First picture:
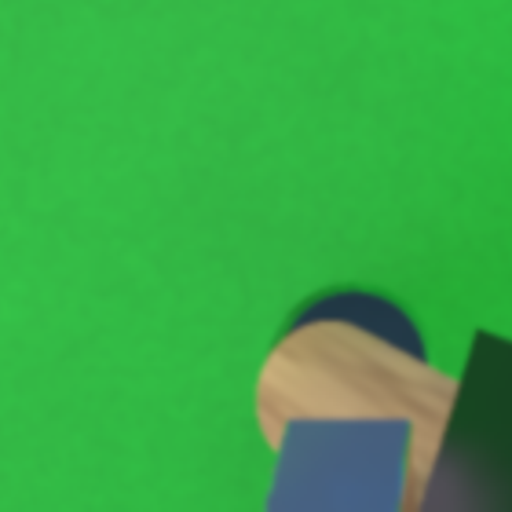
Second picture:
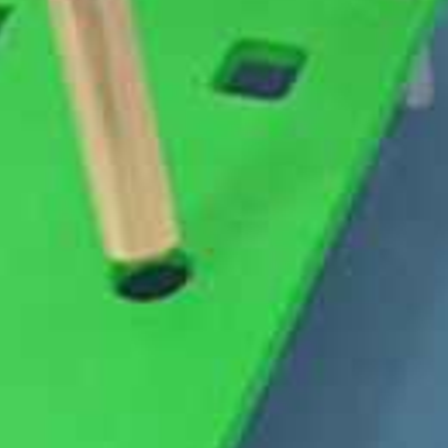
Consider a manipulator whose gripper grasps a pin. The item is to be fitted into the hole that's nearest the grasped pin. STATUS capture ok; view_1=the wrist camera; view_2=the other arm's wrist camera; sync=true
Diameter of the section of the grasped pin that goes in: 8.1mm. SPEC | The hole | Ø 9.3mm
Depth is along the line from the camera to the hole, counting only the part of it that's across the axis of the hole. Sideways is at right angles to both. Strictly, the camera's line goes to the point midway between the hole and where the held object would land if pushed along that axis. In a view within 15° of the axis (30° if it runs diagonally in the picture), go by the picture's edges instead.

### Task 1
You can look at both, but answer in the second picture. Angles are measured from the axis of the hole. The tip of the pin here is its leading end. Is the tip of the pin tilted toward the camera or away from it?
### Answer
toward
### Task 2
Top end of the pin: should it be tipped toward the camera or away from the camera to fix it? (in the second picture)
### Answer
toward
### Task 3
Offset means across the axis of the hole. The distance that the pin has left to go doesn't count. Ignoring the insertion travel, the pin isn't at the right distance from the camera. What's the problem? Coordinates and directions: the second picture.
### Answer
It's too close to the camera.
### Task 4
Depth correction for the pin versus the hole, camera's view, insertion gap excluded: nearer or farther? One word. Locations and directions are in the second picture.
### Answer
farther
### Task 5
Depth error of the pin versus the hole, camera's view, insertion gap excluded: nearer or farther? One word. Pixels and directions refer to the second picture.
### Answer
nearer
